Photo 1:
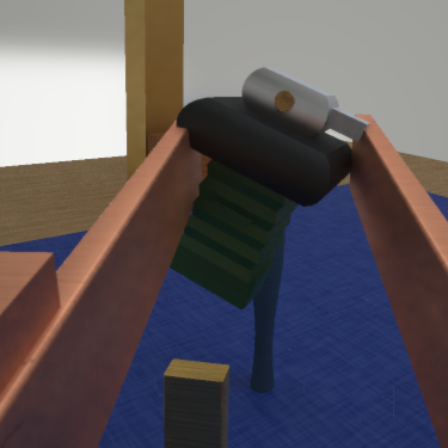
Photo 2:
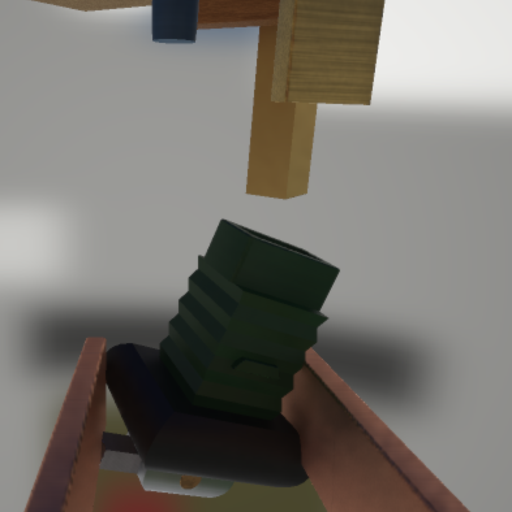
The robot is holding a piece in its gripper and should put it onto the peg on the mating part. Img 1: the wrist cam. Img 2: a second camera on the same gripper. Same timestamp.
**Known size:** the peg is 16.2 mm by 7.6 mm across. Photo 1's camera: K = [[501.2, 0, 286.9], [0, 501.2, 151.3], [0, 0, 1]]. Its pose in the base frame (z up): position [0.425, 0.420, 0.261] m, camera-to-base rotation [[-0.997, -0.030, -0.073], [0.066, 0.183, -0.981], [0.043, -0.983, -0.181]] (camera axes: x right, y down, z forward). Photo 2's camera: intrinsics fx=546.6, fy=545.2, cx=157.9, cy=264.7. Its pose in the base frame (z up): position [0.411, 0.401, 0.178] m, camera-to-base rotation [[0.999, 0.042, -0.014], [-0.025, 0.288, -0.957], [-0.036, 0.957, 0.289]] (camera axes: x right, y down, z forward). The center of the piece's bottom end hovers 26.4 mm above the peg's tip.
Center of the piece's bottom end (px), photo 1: [215, 279]
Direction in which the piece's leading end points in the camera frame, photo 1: [-0.39, 0.89, 0.22]
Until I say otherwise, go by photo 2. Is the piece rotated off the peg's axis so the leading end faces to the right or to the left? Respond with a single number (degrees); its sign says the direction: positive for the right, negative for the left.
19
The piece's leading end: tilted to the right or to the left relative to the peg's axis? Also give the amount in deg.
Right, 19°
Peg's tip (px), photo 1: [197, 370]
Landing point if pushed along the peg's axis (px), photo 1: [213, 371]
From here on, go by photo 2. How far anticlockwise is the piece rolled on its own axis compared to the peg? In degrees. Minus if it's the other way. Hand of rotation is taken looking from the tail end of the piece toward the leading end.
-10
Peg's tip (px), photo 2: [319, 103]
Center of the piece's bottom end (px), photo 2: [280, 243]
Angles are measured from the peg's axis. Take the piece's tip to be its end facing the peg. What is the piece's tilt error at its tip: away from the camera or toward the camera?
The tip is off by 10° away from the camera.
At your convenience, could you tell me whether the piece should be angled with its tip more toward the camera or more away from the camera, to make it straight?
Toward
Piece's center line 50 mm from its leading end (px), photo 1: [291, 102]
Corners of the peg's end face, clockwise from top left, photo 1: [173, 358], [229, 365], [223, 382], [163, 375]
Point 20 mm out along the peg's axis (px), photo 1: [197, 301]
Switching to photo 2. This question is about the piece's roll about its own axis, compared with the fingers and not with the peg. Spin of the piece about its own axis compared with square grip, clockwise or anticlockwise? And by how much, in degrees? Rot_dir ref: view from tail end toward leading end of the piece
Clockwise, 19°
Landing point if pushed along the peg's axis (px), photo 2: [295, 102]
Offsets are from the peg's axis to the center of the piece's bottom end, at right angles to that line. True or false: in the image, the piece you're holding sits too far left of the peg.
True
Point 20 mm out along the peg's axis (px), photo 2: [306, 211]
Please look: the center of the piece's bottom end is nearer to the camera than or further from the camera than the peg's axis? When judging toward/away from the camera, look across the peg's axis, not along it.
Nearer
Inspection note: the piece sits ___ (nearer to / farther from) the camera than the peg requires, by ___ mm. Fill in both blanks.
Nearer to, 1.6 mm
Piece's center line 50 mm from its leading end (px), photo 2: [180, 456]
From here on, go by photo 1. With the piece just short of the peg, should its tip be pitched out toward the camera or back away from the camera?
Out toward the camera
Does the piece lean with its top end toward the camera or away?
toward
